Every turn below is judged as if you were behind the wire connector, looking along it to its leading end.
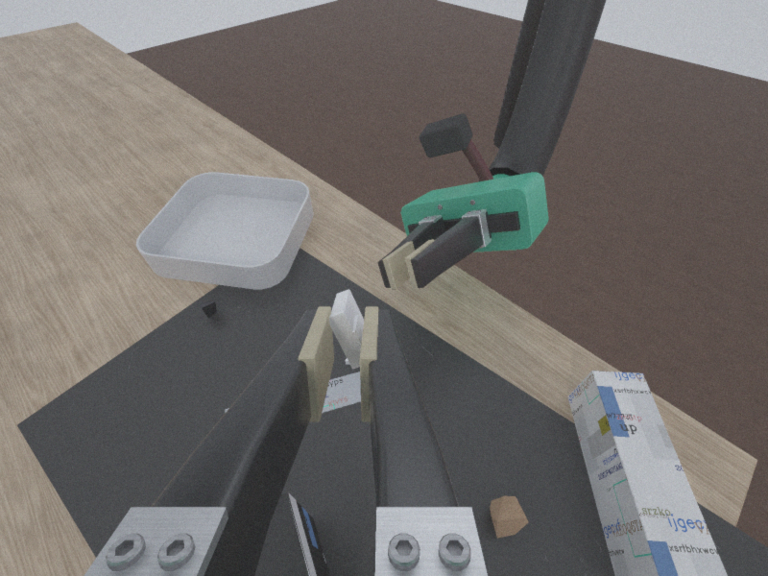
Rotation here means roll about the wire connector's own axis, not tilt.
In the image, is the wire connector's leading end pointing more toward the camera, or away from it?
away
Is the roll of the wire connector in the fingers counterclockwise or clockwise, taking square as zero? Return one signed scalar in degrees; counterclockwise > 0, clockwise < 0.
21.7
